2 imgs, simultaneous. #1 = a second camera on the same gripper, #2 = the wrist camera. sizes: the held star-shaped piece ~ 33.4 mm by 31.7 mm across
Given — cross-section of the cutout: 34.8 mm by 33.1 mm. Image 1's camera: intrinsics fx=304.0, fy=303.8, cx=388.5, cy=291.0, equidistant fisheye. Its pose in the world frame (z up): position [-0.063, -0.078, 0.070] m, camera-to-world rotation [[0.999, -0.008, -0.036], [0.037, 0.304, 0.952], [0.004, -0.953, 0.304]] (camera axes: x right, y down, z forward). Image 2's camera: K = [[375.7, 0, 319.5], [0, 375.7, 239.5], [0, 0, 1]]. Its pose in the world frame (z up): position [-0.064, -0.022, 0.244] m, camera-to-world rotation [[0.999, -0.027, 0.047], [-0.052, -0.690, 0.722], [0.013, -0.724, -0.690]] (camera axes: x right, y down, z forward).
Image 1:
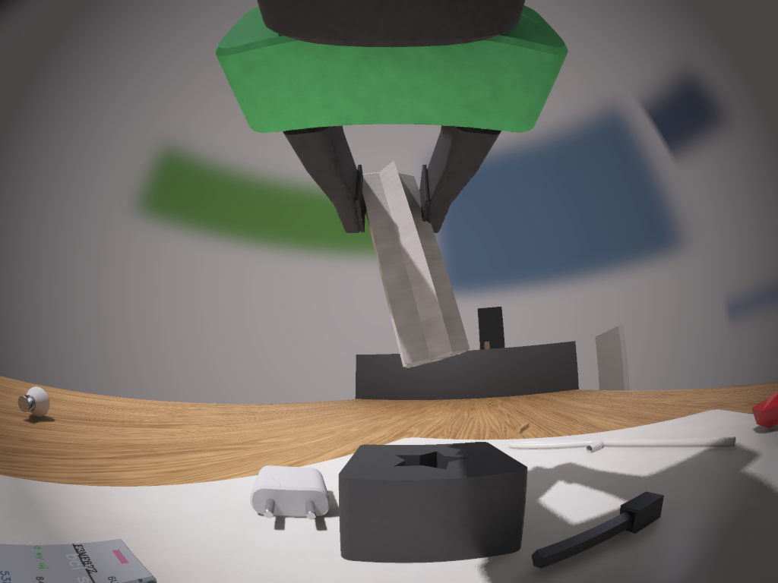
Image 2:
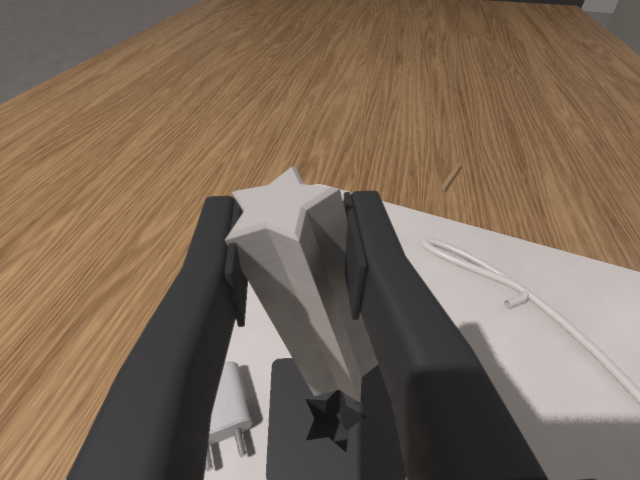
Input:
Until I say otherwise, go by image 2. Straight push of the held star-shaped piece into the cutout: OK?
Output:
Not yet. Swing the held star-shaped piece's top 13° right and 3° farther from the camera, pivoting on its lower end. Roll it 2° clockwise, as seen from its top. Move the held star-shaped piece 2.7 mm left and 4.4 mm closer to the camera. Then slide it straight in.

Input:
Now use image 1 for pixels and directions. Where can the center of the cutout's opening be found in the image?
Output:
[428, 459]

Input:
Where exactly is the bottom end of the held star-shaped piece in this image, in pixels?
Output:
[434, 360]

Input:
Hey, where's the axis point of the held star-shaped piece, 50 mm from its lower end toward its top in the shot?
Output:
[407, 261]

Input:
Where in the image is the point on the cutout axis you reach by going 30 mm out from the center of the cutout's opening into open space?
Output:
[428, 394]

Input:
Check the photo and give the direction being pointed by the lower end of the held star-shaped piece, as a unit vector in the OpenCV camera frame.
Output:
[0.23, 0.93, -0.29]

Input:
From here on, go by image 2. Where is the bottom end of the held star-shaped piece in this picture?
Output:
[343, 370]

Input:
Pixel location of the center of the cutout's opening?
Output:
[332, 417]

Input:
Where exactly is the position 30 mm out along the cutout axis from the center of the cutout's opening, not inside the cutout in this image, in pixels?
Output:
[335, 393]

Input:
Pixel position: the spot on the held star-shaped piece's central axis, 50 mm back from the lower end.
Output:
[319, 308]

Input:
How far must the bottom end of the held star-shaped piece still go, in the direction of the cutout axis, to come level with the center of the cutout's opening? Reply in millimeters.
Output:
45.3 mm

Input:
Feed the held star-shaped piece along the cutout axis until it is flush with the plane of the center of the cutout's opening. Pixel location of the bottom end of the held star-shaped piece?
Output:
[338, 410]

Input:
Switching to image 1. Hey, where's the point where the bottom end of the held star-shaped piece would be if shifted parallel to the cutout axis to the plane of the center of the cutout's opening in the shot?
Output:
[435, 457]

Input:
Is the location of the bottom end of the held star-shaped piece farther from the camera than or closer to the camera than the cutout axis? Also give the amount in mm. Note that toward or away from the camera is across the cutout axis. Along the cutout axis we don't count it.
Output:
Farther, 4.1 mm

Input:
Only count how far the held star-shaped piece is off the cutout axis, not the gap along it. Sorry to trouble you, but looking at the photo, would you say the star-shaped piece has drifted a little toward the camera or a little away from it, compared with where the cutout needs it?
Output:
away
